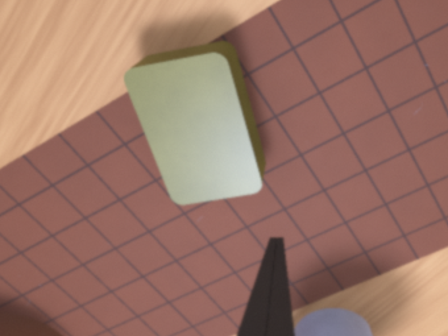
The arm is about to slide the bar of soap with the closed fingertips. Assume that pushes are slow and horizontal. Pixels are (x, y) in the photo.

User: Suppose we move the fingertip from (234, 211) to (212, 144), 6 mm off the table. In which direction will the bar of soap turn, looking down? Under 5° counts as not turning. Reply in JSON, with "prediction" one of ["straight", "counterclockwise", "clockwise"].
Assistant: {"prediction": "straight"}
